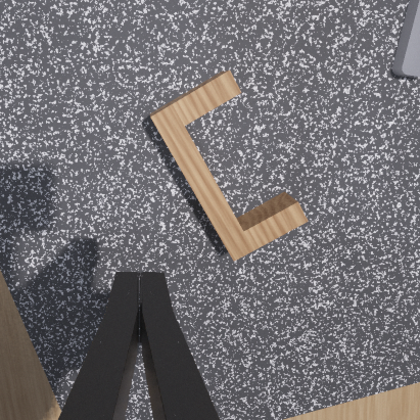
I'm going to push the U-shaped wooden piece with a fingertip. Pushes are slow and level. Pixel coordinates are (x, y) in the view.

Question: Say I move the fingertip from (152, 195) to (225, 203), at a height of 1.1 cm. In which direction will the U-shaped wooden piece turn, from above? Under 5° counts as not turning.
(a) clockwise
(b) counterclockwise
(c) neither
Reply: b
